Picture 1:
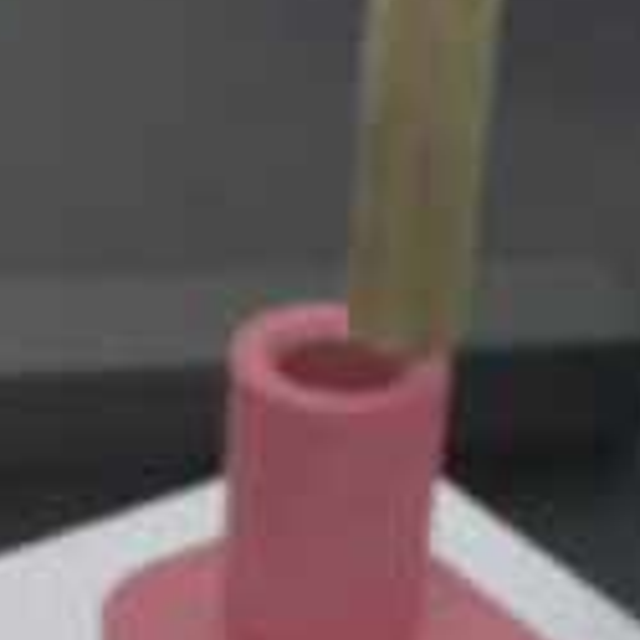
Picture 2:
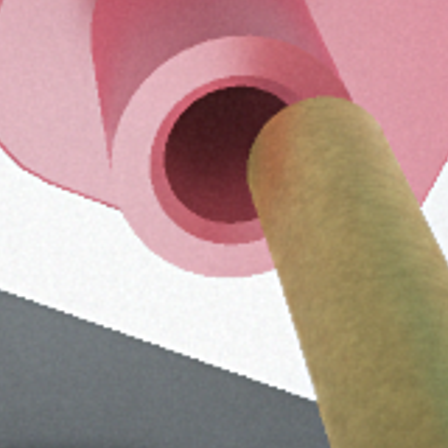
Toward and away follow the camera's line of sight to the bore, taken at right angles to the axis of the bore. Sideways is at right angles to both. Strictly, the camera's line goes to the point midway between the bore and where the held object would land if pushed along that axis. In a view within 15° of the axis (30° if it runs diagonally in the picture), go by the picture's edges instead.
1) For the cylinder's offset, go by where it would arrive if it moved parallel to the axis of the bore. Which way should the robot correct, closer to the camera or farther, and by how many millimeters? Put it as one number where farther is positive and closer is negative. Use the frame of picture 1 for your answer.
+1 mm
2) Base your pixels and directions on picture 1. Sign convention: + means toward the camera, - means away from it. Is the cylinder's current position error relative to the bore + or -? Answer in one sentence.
The error is +.
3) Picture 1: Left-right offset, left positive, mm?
-5 mm
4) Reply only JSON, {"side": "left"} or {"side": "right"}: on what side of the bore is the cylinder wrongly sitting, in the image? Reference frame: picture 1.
{"side": "right"}
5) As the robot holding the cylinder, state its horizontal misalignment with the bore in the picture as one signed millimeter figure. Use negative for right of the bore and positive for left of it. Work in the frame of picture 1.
-5 mm
